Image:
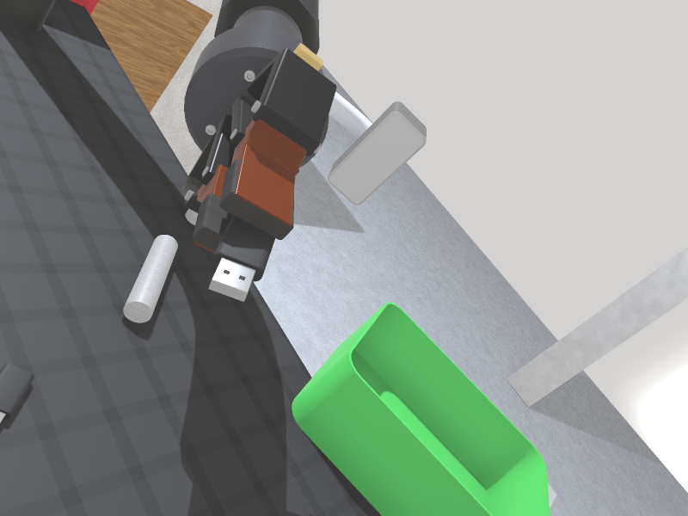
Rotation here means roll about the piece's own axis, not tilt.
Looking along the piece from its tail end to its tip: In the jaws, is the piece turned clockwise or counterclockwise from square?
clockwise
